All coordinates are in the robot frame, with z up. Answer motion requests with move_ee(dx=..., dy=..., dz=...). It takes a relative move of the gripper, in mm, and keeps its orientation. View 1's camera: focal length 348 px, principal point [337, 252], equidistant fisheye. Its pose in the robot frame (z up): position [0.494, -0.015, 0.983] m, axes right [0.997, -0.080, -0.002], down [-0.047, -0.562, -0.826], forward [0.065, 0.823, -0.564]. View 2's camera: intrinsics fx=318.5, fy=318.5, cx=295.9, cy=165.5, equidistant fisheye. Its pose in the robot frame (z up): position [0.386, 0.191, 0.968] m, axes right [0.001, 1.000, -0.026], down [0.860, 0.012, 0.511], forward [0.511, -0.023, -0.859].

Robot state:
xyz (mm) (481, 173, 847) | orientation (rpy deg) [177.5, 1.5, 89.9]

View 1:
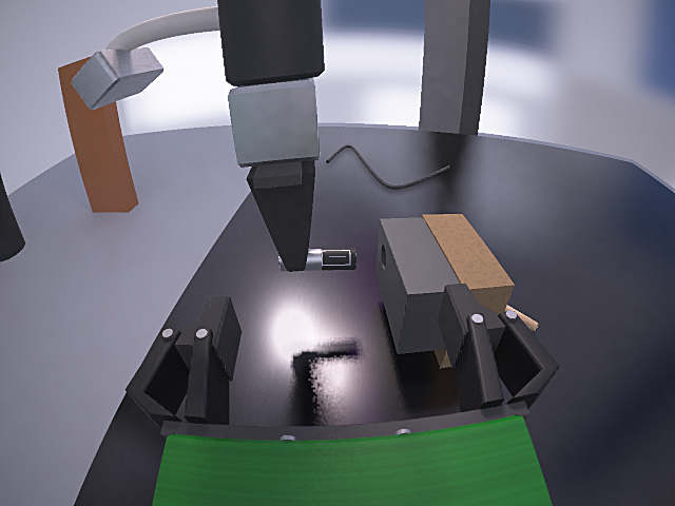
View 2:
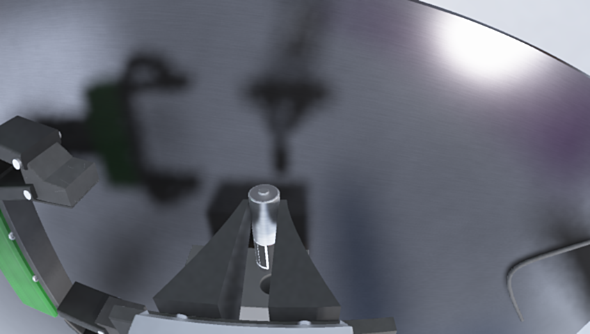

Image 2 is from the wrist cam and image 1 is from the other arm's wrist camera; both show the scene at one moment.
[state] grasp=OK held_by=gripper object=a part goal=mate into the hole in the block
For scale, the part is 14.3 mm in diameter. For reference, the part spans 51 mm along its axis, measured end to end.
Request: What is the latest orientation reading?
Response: [177.5, 1.5, 89.9]
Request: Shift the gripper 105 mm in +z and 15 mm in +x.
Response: move_ee(dx=15, dy=0, dz=105)
